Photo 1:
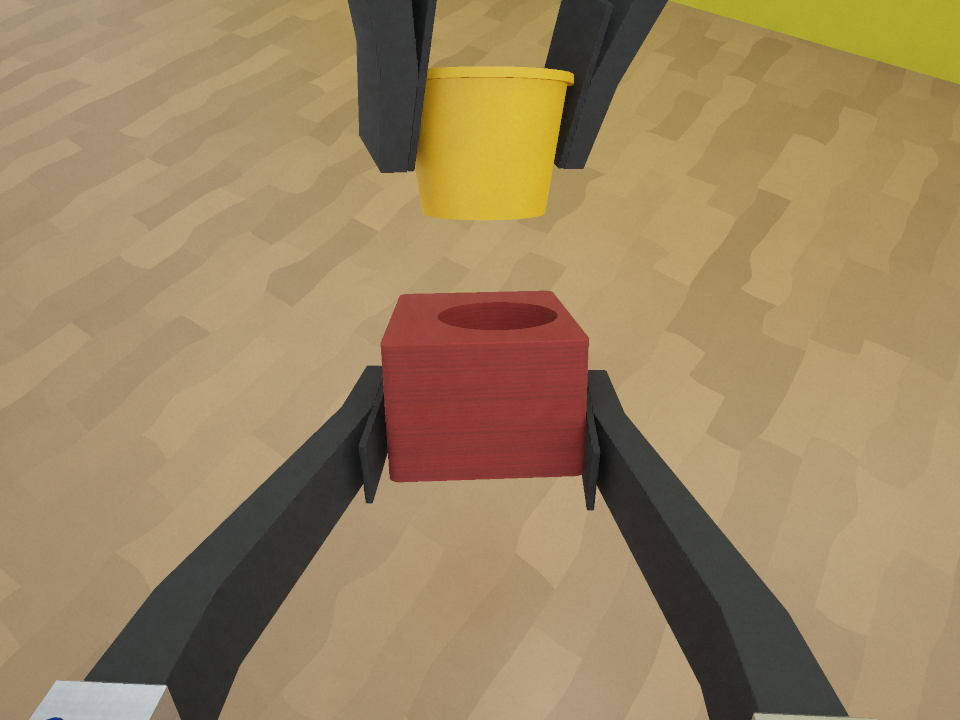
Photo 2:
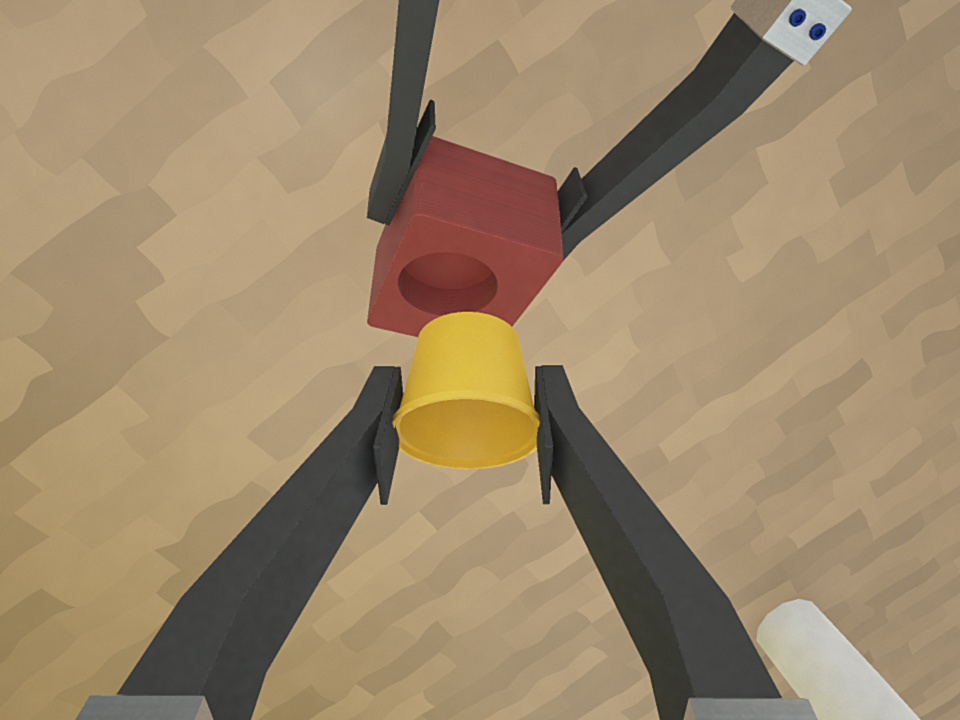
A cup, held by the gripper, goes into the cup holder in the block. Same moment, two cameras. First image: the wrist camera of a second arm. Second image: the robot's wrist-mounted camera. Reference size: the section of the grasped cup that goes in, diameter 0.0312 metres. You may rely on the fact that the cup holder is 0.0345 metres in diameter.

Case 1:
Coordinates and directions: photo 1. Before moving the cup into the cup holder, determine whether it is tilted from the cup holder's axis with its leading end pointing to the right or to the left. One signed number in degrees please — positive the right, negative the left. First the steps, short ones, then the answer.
Leading end at [483, 212]
30 mm back along its center line: [483, 85]
If it were straight, that would be at [482, 85]
The difference has a component of 1.7 px to the right
At about 4.15 px/mm, that's 1.7 / 4.15 = 0.4 mm
Its tail end leans asin(0.4 / 30) = 1° that way, so its leading end points to the left
Answer: -1
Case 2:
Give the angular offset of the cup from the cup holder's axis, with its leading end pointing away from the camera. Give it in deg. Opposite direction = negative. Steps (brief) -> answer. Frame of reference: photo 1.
If it were straight, the cup would be seen about 86° from end-on
It's seen about 84° from end-on
Its tail end leans 86 - 84 = 2° nearer to the camera, so its leading end points further from the camera
Answer: +2
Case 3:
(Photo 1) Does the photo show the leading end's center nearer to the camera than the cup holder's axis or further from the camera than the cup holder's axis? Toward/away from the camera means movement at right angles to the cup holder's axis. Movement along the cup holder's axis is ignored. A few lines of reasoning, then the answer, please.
Photo 1: leading end at [483, 212], cup holder at [497, 314]
Photo 2: leading end at [468, 344], cup holder at [447, 286]
Let g be the gap along the axis, d the offset away from photo 1's camera, and s the offset to the right in photo 1
s ≈ -3.4 mm
In photo 1 it looks 26.2 mm out along the axis: 0.97 g + 0.23 d = 26.2
In photo 2 it looks 17.3 mm out along the axis: 0.78 g + 0.59 d - 0.23 s = 17.3
Solving: g = 29.7 mm, d = -11.2 mm
Answer: nearer
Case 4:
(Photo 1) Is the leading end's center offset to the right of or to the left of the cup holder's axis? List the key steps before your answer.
Leading end at [483, 212], cup holder at [497, 314]
Gap along the axis ≈ 29.5 mm
Pushed straight in, it lands at [485, 324]
Its miss has a component of 12.3 px to the left
Scale that way ≈ 3.58 px/mm
Offset = 12.3 / 3.58 = 3.4 mm
Answer: left
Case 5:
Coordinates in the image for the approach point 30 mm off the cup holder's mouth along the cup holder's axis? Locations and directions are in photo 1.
[496, 207]
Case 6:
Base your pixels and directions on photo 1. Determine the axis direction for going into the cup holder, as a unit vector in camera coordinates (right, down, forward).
[0.02, 0.95, 0.30]
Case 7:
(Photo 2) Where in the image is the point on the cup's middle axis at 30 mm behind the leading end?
[467, 430]
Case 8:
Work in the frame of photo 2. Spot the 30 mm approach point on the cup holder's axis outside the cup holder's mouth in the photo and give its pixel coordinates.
[444, 359]
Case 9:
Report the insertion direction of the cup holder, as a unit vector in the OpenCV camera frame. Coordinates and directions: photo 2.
[0.01, -0.84, 0.54]
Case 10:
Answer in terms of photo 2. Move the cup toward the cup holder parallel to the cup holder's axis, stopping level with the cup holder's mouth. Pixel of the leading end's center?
[469, 270]
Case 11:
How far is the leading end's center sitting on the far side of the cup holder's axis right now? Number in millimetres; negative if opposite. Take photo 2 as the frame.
-8.6
